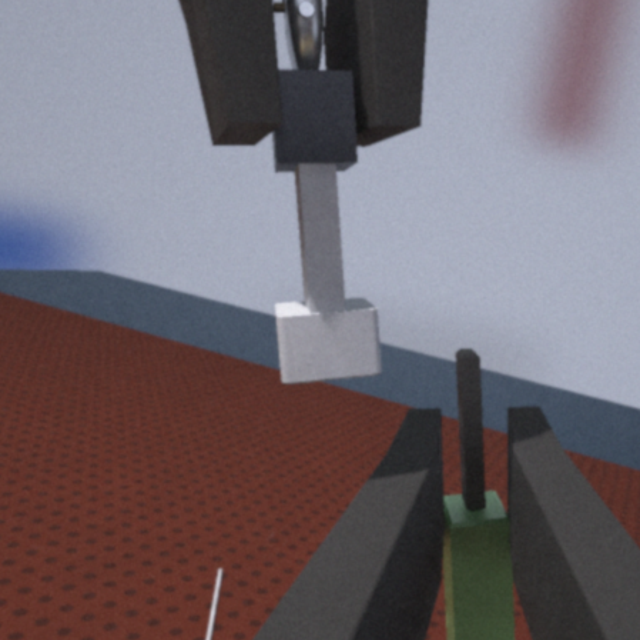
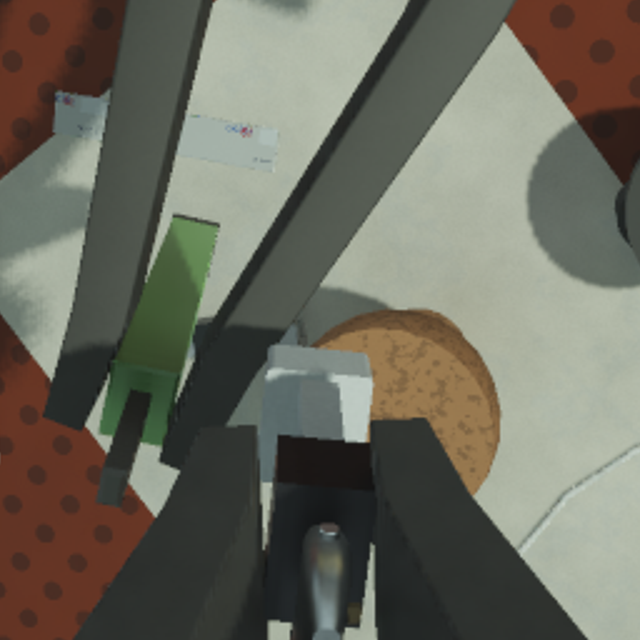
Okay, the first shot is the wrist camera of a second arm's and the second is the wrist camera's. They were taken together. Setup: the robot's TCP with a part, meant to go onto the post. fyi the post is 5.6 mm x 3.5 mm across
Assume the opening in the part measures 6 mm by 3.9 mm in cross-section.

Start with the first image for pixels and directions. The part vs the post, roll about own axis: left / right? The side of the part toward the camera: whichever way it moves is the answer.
right
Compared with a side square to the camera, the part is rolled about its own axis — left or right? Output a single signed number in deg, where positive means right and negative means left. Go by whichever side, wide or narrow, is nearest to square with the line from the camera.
+4
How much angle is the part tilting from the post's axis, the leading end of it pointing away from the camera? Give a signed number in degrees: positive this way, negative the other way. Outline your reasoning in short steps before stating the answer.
If it were straight, the part would be seen about 78° from end-on
It's seen about 78° from end-on
Its back end leans 78 - 78 = 0°
Answer: 0
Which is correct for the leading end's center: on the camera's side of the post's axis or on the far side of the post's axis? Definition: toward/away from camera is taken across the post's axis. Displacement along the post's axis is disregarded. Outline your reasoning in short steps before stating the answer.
The first image: leading end at [328, 368], post at [467, 350]
The second image: leading end at [312, 402], post at [111, 489]
Let g be the gap along the axis, d the offset away from the first image's camera, and s the offset to the right in the first image
s ≈ -21.8 mm
In the first image it looks -1.7 mm out along the axis: 0.98 g + 0.2 d + 0.02 s = -1.7
In the second image it looks -17.7 mm out along the axis: 0.47 g + 0.88 d + 0.03 s = -17.7
Solving: g = 3.0 mm, d = -21.0 mm
Answer: camera's side
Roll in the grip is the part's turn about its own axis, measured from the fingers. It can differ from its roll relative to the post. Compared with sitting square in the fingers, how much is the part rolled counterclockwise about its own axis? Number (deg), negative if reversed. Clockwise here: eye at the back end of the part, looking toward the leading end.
-9
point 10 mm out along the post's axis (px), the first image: [465, 294]
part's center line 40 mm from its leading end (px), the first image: [306, 72]
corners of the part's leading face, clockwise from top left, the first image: [279, 362], [366, 354], [382, 375], [282, 385]
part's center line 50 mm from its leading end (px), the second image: [321, 623]
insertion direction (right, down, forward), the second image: [-0.03, -0.27, 0.96]
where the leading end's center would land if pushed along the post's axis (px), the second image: [312, 393]
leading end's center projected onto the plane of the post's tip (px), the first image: [330, 389]
